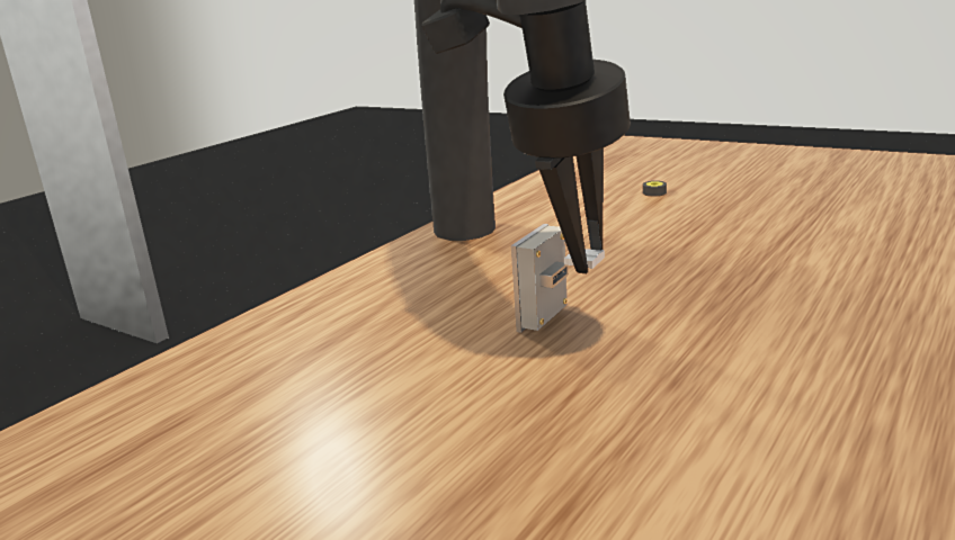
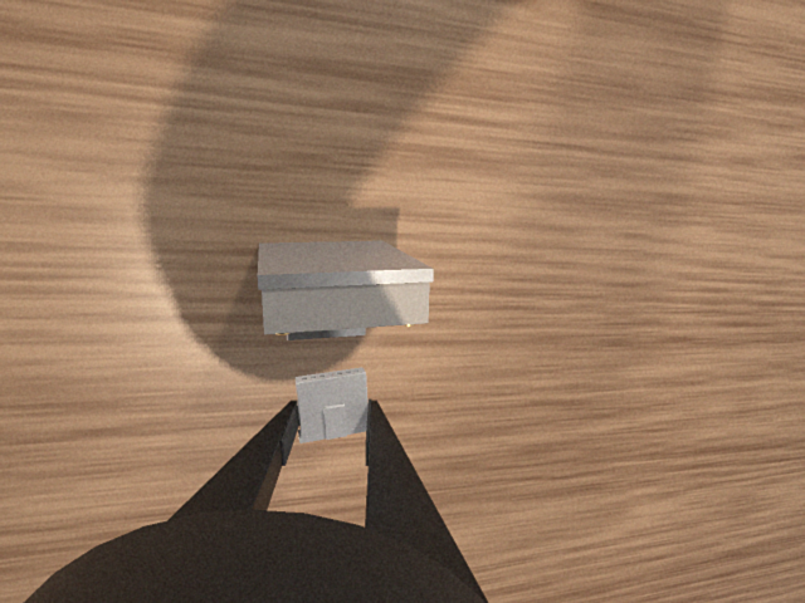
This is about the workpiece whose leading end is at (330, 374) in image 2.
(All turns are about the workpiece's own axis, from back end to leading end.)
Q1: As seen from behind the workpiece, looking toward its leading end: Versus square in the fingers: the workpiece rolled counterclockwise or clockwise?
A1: Clockwise

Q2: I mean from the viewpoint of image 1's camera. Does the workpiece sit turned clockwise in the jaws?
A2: Yes
